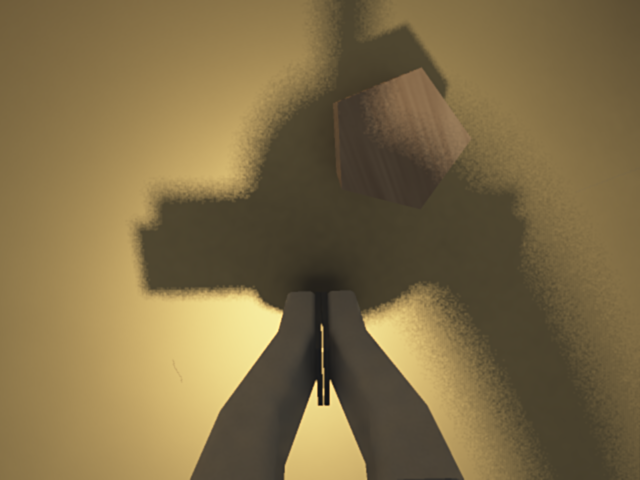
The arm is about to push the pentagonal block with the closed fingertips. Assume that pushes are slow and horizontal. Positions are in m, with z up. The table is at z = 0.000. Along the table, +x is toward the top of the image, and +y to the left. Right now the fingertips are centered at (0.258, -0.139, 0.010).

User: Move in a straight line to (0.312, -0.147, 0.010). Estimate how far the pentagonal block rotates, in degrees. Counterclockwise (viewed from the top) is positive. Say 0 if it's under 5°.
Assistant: -19

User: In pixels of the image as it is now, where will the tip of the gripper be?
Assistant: (350, 150)

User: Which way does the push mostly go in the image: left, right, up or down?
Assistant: up

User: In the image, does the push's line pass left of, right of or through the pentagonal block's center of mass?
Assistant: Left of it
